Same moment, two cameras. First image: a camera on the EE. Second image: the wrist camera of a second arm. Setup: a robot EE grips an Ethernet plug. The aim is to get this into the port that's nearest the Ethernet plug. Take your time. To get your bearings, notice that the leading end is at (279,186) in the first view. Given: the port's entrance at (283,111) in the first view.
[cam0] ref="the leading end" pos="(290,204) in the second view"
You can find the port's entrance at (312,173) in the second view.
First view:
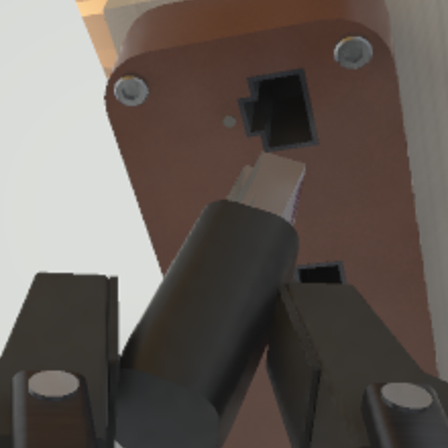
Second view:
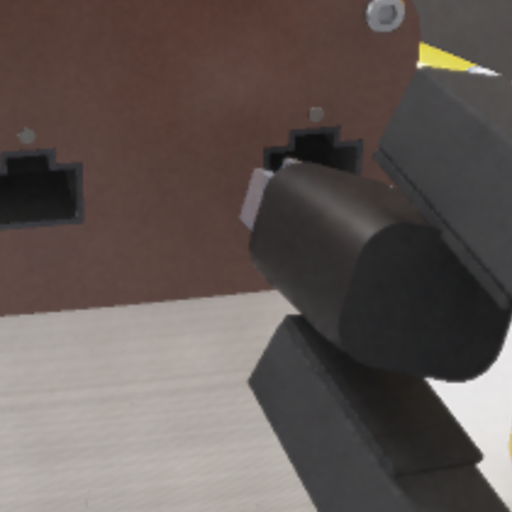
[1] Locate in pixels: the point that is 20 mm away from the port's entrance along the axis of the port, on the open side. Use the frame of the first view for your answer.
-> (277,185)

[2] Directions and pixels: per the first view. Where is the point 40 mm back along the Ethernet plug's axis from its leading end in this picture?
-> (180,385)

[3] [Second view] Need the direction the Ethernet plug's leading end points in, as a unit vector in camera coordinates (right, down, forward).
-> [-0.20, -0.09, 0.97]

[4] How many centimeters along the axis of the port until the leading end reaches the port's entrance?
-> 1.10 cm

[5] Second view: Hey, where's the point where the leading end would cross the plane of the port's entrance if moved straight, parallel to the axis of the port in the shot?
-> (267,167)

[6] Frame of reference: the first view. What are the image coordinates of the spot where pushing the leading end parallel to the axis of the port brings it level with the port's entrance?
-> (282,147)

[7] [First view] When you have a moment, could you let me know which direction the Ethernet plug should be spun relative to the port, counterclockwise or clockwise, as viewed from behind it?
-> Counterclockwise

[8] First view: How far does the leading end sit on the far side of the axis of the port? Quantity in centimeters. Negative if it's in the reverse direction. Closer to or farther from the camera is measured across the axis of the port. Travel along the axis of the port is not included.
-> 0.65

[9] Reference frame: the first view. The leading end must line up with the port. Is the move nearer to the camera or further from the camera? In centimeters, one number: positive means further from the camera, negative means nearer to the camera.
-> -0.65

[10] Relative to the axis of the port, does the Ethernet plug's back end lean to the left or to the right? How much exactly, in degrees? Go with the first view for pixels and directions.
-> Left, 14°

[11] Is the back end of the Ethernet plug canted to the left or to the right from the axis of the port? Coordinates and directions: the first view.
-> Left

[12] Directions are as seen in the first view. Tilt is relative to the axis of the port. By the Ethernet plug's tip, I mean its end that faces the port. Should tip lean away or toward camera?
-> away

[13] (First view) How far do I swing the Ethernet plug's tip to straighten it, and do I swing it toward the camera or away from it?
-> 4°, away from the camera

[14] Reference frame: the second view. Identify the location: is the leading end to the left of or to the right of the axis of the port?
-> Left

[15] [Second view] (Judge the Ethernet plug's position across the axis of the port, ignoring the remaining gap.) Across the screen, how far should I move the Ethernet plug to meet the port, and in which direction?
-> 6.3 mm to the right
